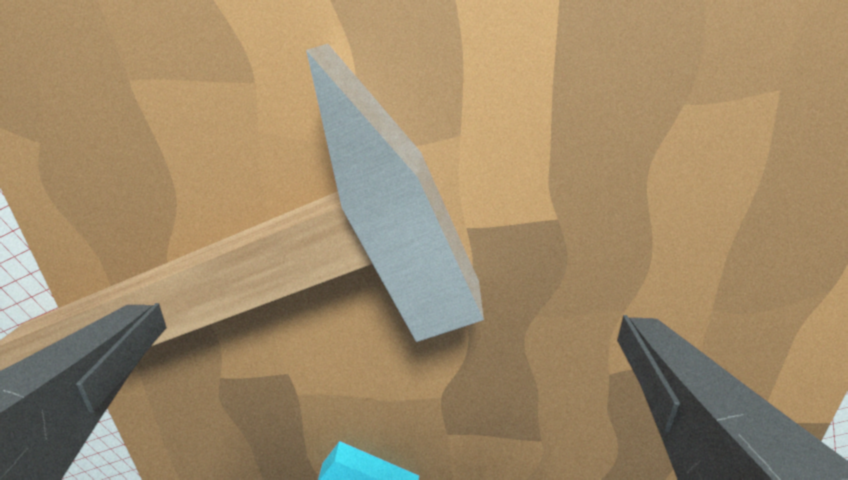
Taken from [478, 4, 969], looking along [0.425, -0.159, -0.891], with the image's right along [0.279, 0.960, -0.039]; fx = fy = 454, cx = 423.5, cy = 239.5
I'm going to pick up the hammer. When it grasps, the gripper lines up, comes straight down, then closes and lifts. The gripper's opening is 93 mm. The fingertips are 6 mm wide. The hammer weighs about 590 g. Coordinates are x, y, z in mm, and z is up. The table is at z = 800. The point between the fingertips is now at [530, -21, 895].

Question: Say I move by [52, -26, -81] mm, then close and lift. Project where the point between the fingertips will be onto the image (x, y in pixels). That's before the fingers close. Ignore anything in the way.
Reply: [389, 313]

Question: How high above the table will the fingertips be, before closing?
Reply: 14 mm

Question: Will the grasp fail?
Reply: Yes

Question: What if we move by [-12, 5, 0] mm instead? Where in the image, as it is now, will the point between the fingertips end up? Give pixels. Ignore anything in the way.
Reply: [394, 265]

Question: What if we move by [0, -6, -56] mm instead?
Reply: [389, 217]

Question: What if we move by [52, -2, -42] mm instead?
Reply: [442, 366]

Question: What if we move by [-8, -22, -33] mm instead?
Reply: [314, 238]

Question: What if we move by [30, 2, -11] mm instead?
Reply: [437, 387]

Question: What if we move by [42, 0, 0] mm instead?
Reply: [442, 458]

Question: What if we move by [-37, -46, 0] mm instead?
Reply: [87, 212]
